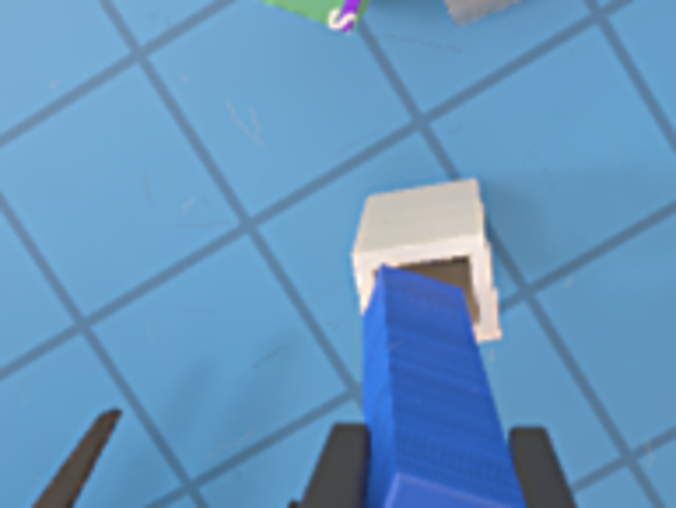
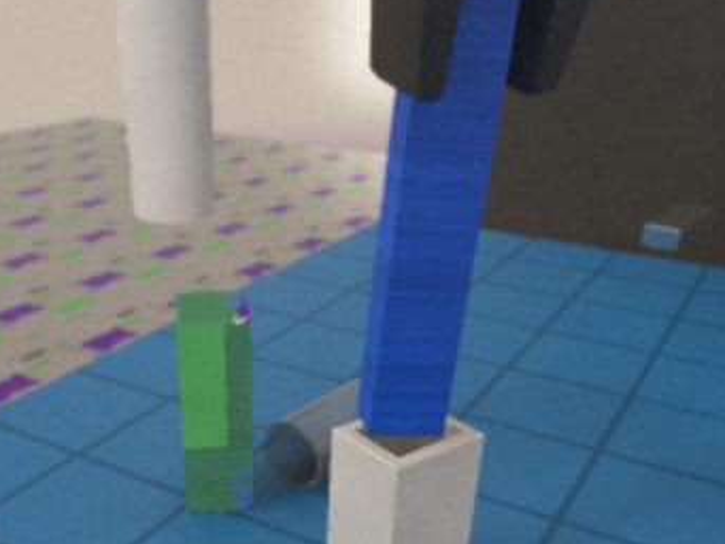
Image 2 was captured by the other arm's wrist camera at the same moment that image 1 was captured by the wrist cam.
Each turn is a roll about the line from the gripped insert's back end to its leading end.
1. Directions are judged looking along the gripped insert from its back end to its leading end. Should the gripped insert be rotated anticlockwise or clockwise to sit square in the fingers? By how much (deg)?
Anticlockwise, 18 deg

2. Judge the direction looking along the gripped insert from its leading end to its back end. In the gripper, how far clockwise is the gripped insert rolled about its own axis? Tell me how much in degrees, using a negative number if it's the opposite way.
-18

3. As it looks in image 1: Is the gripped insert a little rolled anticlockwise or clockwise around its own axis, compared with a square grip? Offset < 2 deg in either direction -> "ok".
Clockwise

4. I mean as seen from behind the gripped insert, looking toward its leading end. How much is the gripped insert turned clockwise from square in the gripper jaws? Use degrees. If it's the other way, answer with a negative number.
+18
